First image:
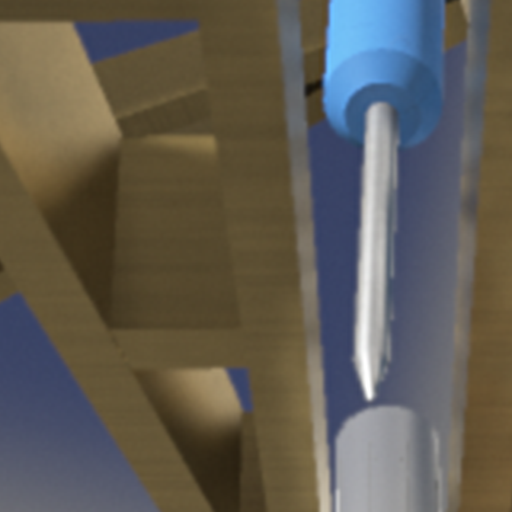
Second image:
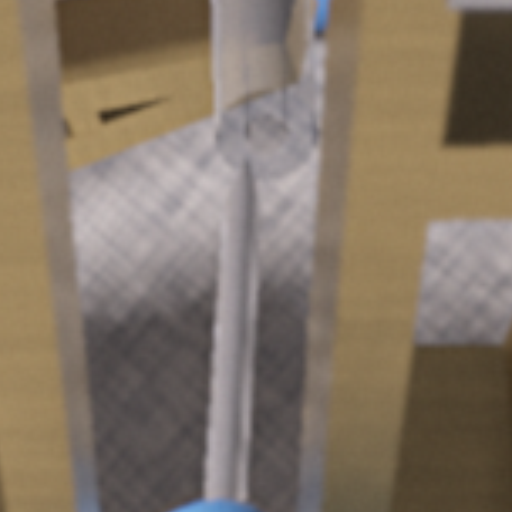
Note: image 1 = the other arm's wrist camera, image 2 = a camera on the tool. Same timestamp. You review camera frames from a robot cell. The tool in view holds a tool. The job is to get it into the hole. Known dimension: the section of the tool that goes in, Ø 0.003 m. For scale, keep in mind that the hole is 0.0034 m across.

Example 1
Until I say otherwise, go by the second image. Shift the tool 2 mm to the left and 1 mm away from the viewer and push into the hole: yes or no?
No. That move goes the wrong way. Swing the tool's rear end 4° to the right and 4° toward the viewer, pivoting on its tip. Move the tool 2 mm to the right and 1 mm away from the viewer. Then slide it straight in.
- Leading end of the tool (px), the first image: (370, 400)
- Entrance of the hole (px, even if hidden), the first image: (387, 445)
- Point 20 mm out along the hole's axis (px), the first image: (385, 290)
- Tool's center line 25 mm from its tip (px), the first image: (379, 194)
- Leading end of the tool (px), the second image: (245, 161)
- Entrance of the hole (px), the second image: (267, 136)
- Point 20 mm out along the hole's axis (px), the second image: (273, 320)
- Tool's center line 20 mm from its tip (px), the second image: (233, 361)
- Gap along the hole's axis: 4 mm
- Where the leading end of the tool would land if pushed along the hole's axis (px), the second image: (244, 127)
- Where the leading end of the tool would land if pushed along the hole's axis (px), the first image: (370, 431)
